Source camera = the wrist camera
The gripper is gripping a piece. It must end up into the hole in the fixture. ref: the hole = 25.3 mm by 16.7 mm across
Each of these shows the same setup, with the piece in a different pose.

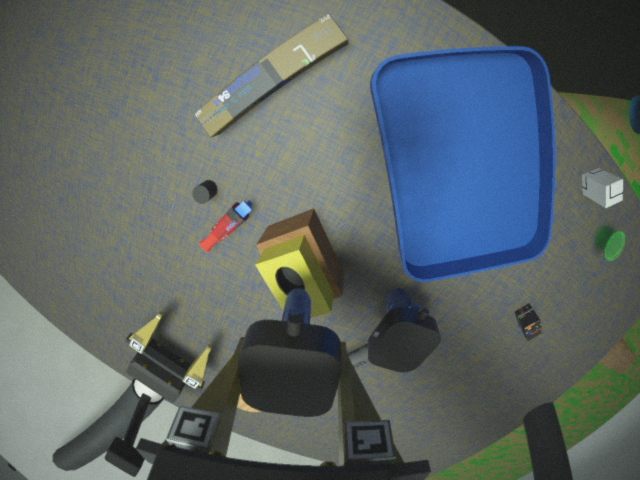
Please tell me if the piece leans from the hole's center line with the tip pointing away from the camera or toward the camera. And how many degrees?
3.9° away
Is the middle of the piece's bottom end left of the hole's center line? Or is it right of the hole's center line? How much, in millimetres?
9 mm right
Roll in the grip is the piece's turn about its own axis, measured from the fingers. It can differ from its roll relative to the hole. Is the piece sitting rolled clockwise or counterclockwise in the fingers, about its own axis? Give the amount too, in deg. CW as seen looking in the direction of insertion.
5.9° clockwise

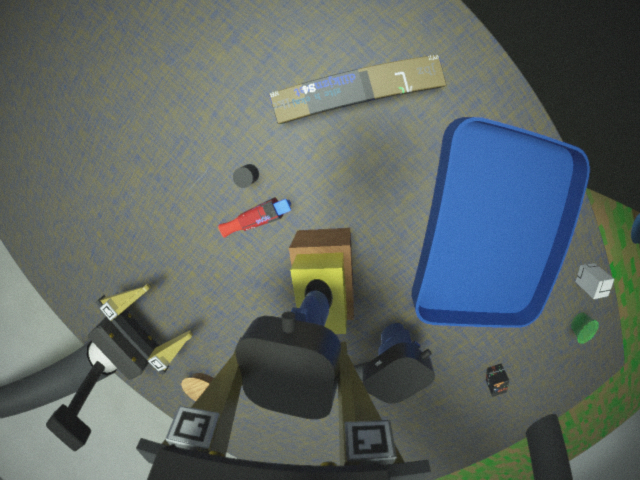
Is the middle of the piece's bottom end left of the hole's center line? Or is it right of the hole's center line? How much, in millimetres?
0 mm
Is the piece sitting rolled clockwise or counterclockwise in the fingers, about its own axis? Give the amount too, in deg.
0.1° clockwise

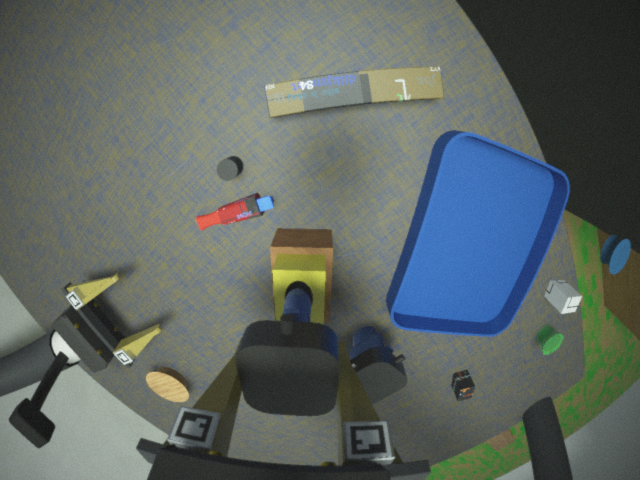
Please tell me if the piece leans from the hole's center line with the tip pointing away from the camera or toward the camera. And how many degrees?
0.0°
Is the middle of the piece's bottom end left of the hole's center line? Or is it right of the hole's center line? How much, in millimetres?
0 mm
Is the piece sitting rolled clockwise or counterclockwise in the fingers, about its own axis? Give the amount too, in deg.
0.0°

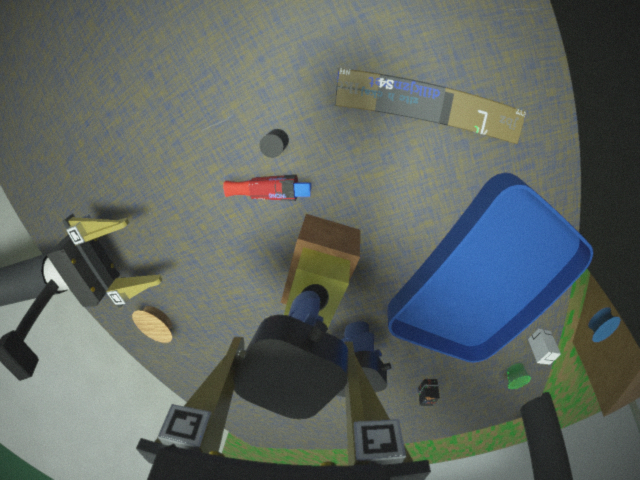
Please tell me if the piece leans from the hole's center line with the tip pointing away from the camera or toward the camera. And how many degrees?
10.7° away
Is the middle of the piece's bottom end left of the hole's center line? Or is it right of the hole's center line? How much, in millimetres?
4 mm left
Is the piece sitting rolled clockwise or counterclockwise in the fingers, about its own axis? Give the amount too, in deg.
26.5° clockwise

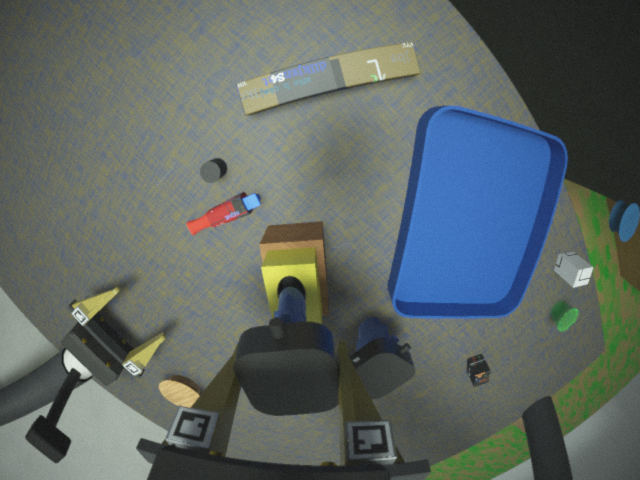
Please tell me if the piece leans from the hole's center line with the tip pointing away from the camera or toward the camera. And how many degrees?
1.2° toward
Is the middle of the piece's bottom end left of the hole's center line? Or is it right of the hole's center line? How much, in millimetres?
1 mm right
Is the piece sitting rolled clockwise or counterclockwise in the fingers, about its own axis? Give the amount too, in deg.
8.6° counterclockwise

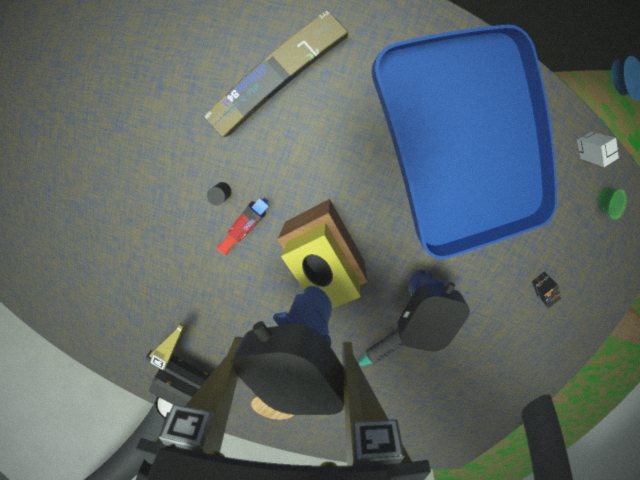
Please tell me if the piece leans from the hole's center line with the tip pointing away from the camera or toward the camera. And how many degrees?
5.8° toward
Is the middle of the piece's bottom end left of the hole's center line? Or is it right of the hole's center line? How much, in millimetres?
2 mm right
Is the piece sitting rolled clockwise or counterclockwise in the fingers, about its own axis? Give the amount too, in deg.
26.3° counterclockwise

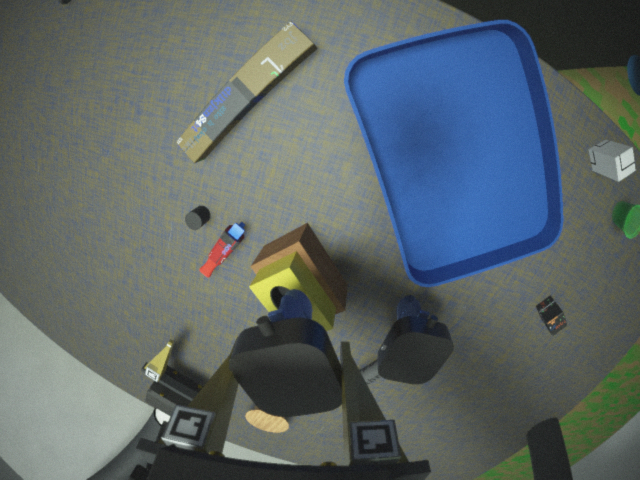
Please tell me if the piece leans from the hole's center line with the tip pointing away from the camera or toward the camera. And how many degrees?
3.5° away
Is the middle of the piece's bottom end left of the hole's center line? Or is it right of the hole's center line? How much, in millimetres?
8 mm right
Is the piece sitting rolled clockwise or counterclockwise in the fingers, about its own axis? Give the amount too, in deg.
19.1° counterclockwise

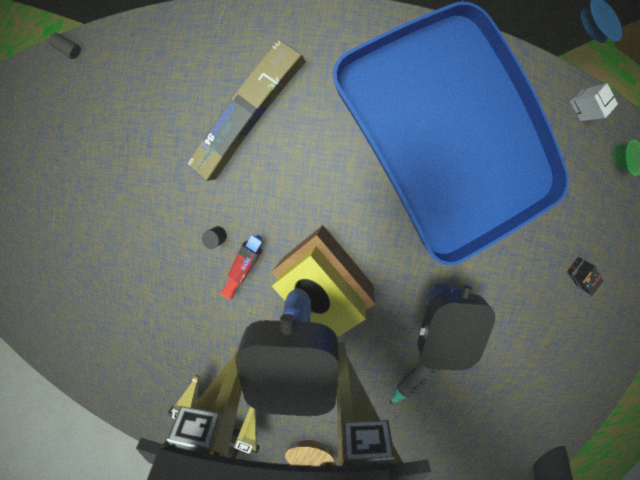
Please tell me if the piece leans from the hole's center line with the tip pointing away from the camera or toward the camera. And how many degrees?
5.9° toward
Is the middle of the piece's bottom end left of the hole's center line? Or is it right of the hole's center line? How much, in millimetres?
6 mm left
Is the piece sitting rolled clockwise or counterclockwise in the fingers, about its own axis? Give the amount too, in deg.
0.0°
